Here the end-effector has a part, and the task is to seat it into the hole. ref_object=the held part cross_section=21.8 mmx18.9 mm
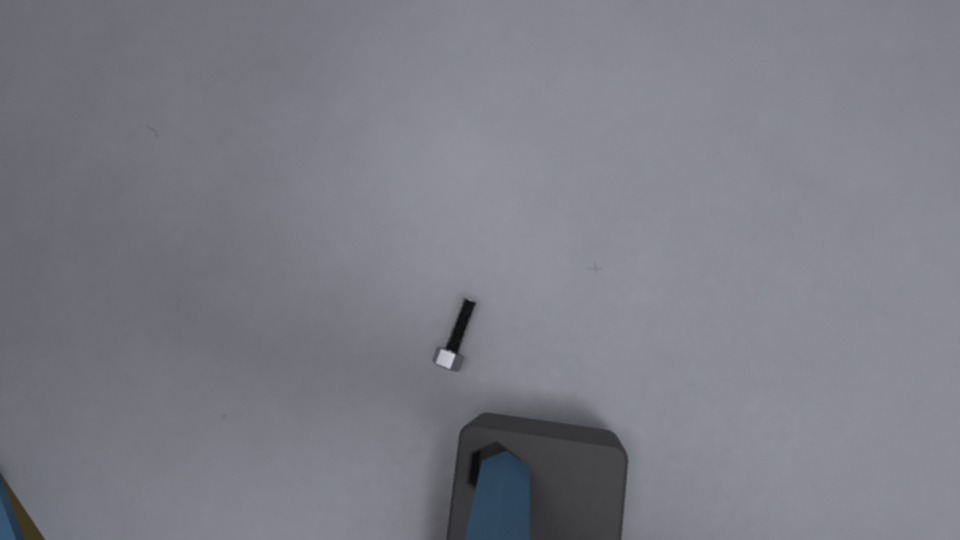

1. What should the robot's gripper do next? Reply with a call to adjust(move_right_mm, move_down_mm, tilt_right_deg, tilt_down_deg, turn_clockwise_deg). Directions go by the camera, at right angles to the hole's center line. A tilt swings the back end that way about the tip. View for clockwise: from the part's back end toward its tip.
adjust(-4.4, -1.5, -4, -10, 0)
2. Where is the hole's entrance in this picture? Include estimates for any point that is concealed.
(493, 472)
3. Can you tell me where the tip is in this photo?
(504, 477)
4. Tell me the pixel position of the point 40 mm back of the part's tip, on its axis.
(499, 524)
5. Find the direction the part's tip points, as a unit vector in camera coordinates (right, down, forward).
[0.08, -0.03, 1.00]
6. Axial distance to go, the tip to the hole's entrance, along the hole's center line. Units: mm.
Unclear from nearly end-on: about 0 to 16 mm. A side view would help.
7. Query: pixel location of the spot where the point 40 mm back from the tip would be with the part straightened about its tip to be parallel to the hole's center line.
(490, 503)
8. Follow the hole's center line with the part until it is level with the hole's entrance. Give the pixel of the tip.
(504, 476)
